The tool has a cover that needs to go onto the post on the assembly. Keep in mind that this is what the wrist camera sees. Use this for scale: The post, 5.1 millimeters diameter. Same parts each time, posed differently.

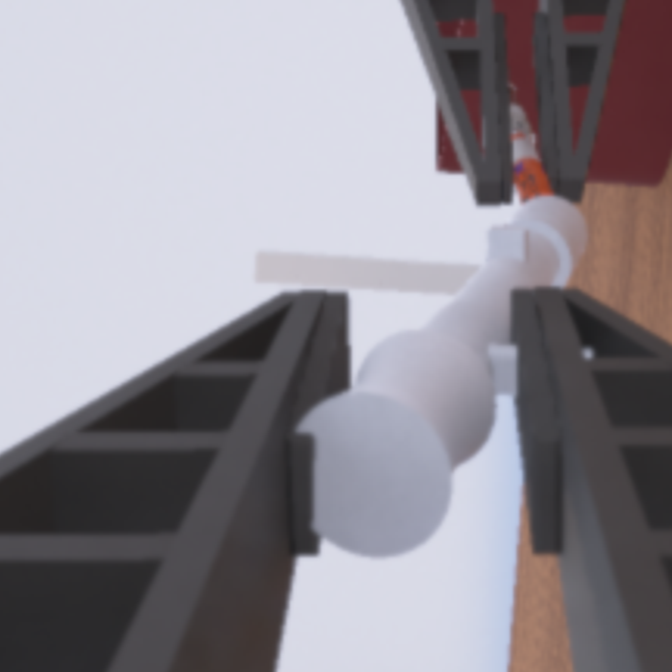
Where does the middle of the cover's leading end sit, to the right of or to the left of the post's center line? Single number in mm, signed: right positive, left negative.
0
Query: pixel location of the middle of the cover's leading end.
(548, 233)

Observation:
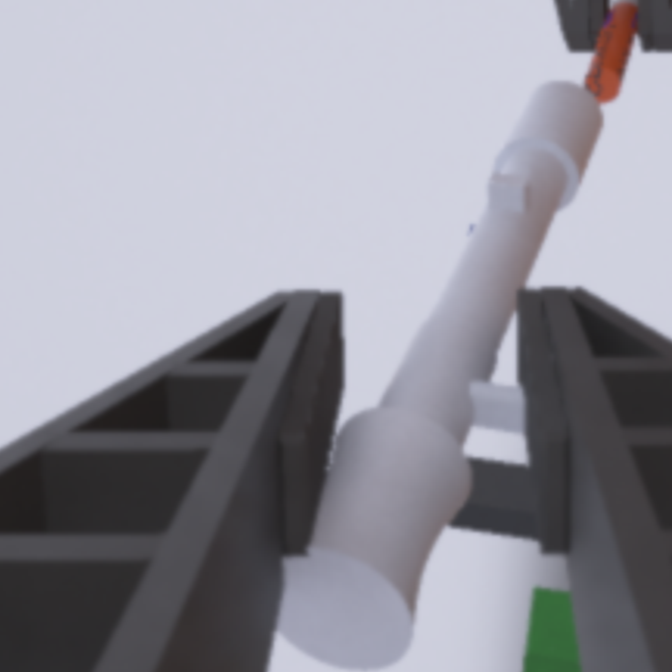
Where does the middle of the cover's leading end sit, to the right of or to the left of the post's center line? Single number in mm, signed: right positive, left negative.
-3
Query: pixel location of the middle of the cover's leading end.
(563, 116)

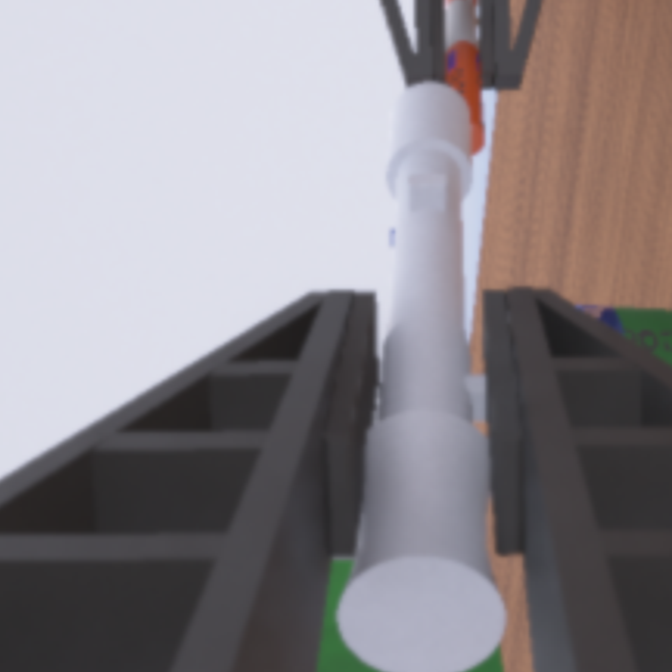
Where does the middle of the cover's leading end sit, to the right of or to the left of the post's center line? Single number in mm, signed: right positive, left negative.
-5
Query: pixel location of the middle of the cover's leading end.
(430, 117)
